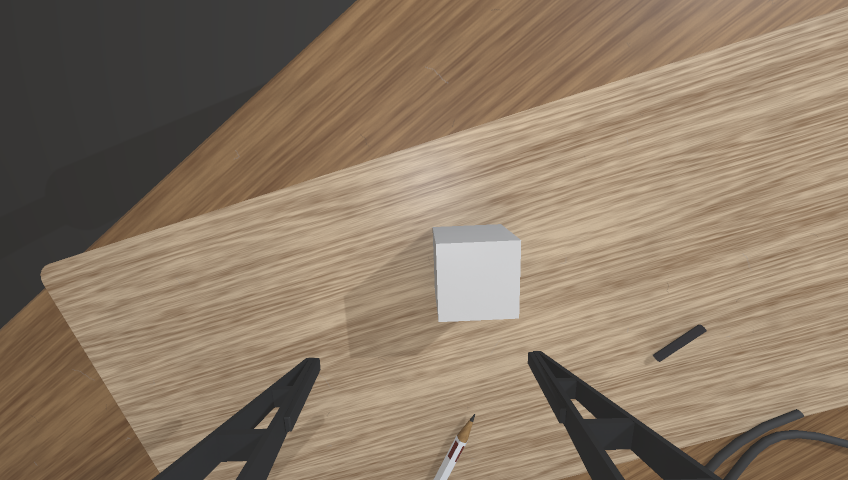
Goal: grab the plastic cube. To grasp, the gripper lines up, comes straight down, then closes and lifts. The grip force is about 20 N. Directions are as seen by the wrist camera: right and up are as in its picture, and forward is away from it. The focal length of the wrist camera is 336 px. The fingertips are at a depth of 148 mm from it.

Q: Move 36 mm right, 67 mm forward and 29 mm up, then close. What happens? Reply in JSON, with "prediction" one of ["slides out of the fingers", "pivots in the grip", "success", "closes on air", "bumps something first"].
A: {"prediction": "success"}

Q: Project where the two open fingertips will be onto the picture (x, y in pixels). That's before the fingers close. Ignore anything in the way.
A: (408, 278) and (551, 274)

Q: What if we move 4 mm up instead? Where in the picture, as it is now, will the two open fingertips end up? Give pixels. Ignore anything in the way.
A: (320, 354) and (527, 348)

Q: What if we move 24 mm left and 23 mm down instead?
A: (264, 415) and (472, 409)
